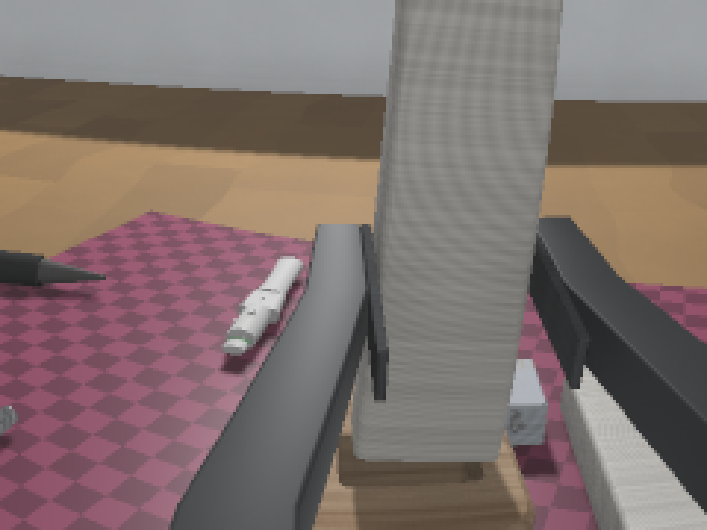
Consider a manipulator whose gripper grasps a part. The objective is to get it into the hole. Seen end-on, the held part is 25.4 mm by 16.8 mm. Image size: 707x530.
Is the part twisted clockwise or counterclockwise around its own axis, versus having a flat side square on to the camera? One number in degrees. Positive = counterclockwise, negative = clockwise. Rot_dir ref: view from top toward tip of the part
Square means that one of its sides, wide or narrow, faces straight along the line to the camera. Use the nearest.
12
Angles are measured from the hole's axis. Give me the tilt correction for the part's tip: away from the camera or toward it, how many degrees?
Away from the camera, 5°
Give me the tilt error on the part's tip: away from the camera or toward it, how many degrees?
Toward the camera, 5°
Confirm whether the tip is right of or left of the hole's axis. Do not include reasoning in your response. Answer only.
Right
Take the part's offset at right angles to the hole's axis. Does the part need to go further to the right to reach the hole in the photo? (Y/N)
N
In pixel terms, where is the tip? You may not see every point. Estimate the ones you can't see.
x=422, y=438
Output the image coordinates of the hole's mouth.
x=408, y=457
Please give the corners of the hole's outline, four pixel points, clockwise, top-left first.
x=335, y=433, x=469, y=428, x=486, y=480, x=338, y=487
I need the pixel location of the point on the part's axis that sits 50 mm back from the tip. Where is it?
x=459, y=176
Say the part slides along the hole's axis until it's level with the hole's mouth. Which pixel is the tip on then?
x=421, y=457
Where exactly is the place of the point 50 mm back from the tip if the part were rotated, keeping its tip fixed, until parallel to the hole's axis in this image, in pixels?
x=436, y=182
